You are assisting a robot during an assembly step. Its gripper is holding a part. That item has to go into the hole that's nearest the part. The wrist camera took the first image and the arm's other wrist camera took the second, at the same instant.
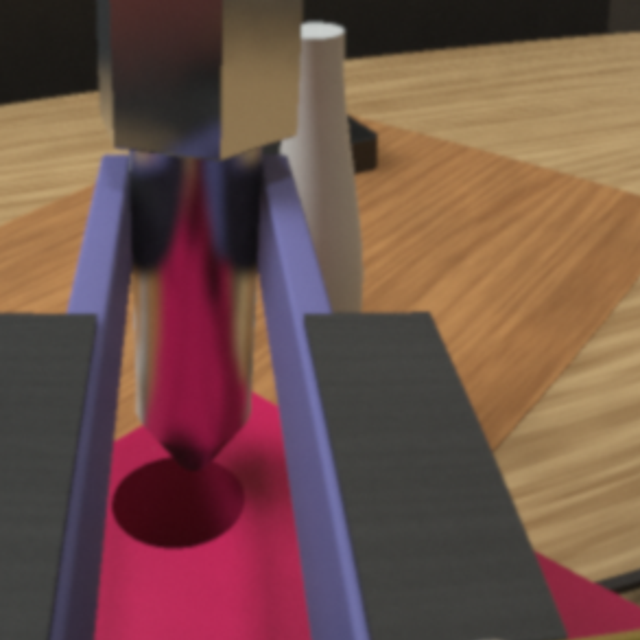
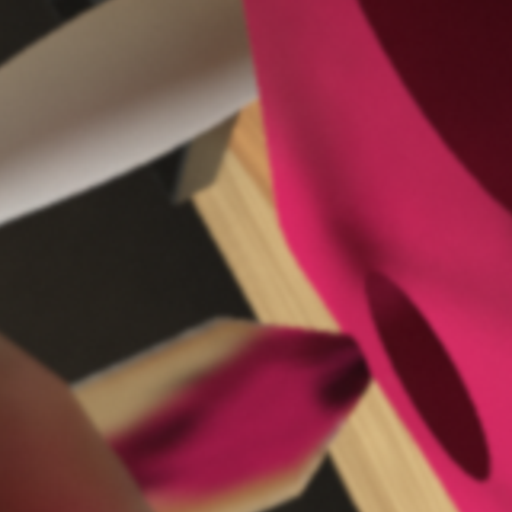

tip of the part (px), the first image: [193, 460]
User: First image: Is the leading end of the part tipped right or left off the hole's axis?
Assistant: left
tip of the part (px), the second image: [359, 358]
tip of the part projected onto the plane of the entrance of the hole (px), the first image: [194, 477]
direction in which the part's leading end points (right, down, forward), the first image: [0.00, 0.91, 0.42]
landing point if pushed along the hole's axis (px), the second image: [394, 339]
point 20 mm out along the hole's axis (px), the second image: [270, 465]
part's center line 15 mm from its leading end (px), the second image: [241, 413]
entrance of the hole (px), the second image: [426, 377]
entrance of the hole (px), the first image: [178, 500]
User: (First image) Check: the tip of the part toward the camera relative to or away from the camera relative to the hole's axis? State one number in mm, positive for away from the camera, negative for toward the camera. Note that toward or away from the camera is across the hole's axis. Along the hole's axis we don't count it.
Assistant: 6.1
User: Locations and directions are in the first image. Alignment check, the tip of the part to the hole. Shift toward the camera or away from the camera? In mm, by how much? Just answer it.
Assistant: 6.1 mm toward
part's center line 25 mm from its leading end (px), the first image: [194, 354]
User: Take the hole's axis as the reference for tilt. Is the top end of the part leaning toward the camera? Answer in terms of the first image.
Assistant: No
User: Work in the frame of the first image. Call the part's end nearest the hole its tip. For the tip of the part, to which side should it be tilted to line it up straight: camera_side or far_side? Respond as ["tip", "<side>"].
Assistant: ["tip", "far_side"]
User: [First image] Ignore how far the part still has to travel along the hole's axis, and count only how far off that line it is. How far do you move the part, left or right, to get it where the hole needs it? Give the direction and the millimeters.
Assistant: 3.7 mm left
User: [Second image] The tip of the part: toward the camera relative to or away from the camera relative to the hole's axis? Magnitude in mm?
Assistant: 4.6 mm away
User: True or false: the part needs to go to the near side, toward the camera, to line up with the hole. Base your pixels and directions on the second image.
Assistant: True
